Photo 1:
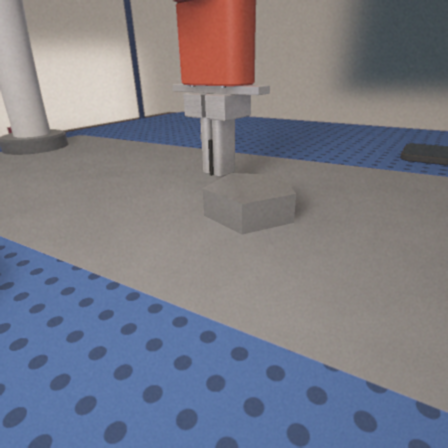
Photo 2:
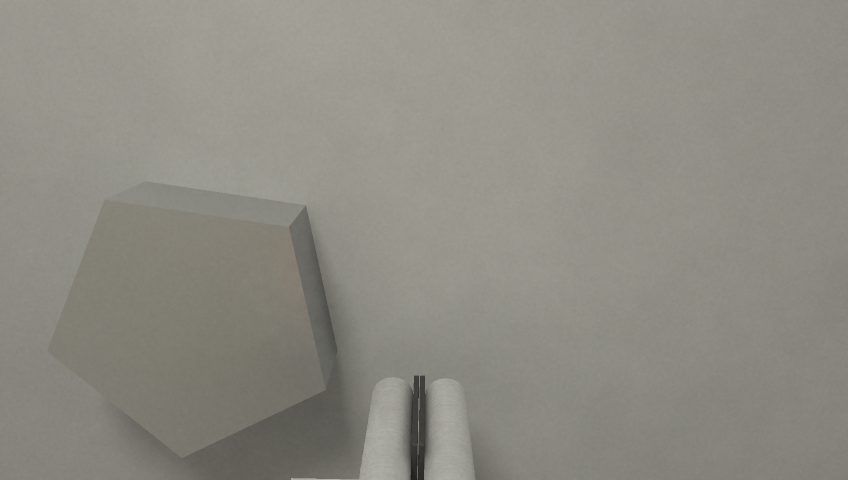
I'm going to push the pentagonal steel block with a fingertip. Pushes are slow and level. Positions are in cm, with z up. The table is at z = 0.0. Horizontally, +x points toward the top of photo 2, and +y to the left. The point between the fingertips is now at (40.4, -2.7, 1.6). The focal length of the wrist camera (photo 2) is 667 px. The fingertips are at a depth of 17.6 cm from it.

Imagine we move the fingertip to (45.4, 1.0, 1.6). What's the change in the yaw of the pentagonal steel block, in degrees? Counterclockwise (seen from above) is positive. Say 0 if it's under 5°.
38

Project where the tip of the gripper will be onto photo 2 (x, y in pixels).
(267, 233)

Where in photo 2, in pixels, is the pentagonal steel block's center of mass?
(205, 311)

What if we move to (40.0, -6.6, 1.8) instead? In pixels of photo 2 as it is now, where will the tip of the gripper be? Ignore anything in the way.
(566, 433)

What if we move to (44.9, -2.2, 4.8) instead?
(390, 300)

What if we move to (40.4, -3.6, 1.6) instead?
(452, 414)
